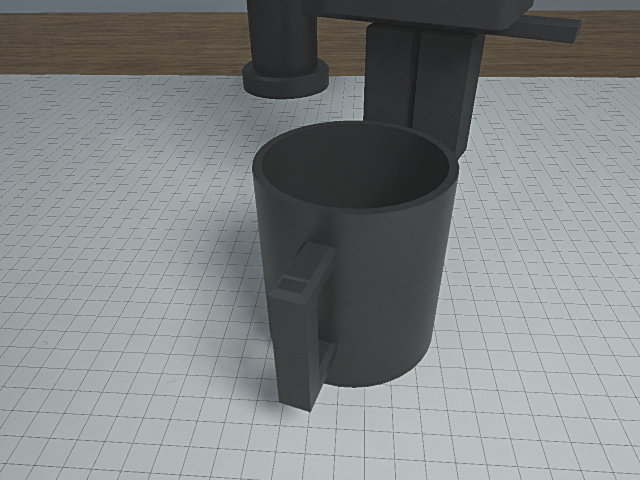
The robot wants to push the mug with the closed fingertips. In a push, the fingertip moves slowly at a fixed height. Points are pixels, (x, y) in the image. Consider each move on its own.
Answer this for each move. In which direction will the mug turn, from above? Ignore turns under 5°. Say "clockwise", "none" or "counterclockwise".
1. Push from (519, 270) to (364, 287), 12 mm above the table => counterclockwise
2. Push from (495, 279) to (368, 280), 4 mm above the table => counterclockwise
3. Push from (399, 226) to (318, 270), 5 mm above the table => counterclockwise
